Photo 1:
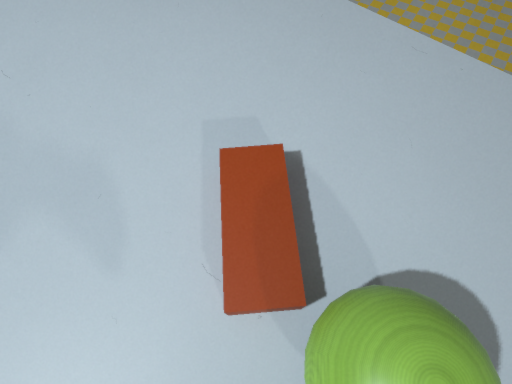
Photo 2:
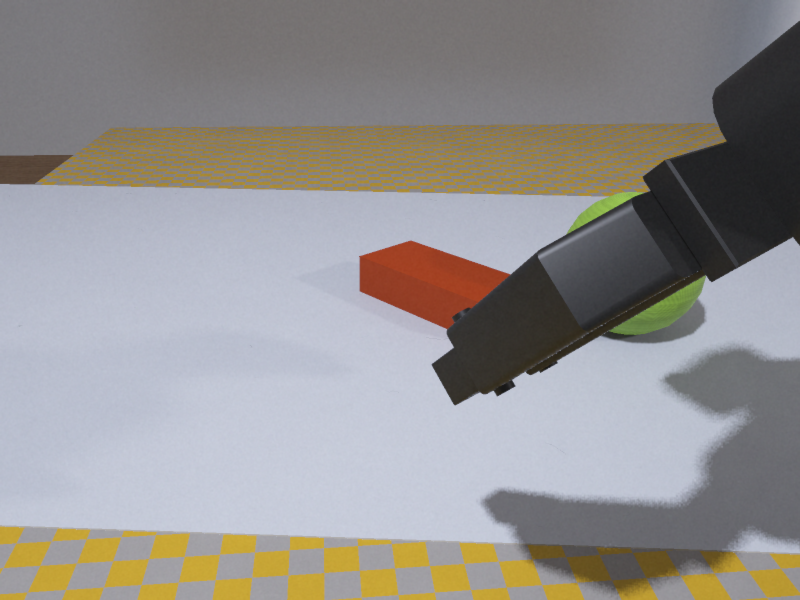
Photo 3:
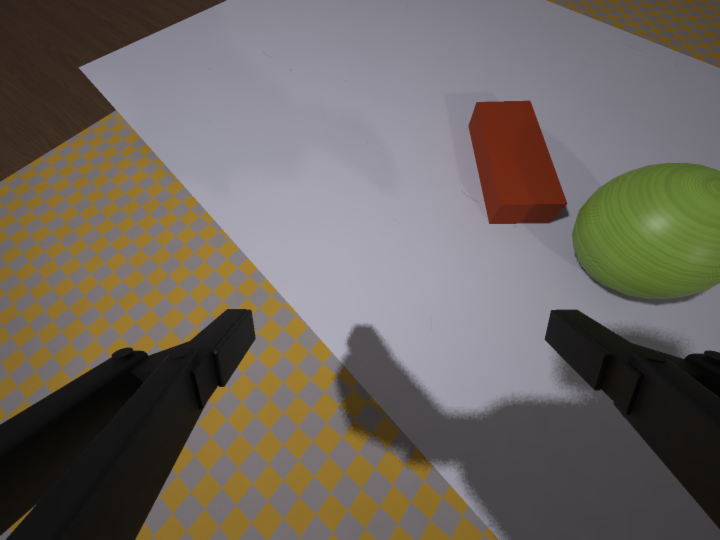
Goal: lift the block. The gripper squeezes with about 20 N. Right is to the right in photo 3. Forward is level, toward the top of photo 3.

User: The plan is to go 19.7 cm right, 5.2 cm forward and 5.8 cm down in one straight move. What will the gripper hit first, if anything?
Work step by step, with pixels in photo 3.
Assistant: Path of the gripper's tip: [398, 324] to [719, 261]
Height above the table: 7.0 cm to 1.2 cm
After 9.2 cm, a finger hits the ball at [706, 276].
Answer: The ball
